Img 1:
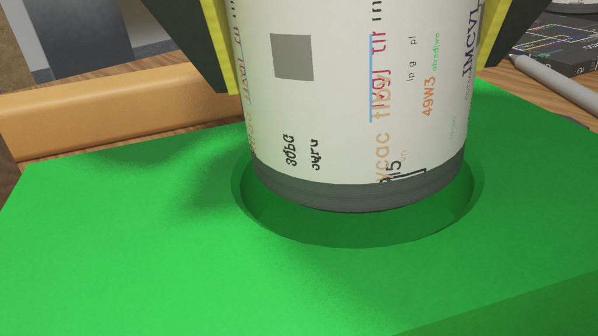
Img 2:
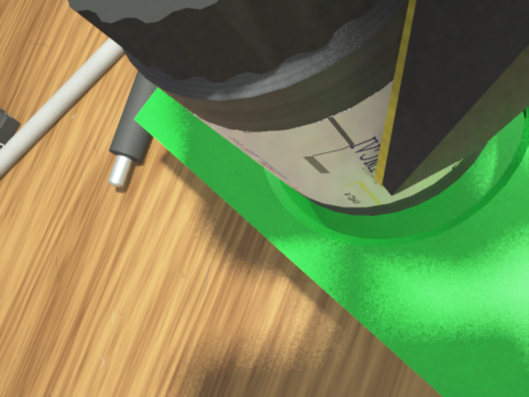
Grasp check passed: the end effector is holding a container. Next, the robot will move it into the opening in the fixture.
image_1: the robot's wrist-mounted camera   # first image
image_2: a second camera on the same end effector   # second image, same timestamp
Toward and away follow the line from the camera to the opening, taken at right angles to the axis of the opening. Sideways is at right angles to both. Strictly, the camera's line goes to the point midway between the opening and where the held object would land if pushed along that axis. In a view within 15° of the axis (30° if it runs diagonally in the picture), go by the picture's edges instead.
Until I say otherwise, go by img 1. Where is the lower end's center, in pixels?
(354, 156)

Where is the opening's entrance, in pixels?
(352, 164)

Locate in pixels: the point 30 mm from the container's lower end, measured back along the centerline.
(351, 34)

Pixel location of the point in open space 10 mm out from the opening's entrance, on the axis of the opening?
(351, 128)

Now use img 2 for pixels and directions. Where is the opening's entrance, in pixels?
(382, 111)

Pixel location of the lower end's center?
(375, 107)

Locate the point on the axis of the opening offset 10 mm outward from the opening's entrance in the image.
(369, 90)

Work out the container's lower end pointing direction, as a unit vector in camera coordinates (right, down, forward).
[0.45, 0.28, 0.85]

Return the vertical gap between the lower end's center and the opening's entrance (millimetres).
2.0 mm

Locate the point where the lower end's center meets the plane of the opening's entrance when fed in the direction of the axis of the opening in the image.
(378, 111)

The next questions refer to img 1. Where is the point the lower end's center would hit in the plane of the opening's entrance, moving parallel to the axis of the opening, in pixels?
(354, 162)

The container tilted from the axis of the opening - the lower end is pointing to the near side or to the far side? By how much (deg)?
0°

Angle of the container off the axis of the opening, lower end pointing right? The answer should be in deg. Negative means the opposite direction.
0
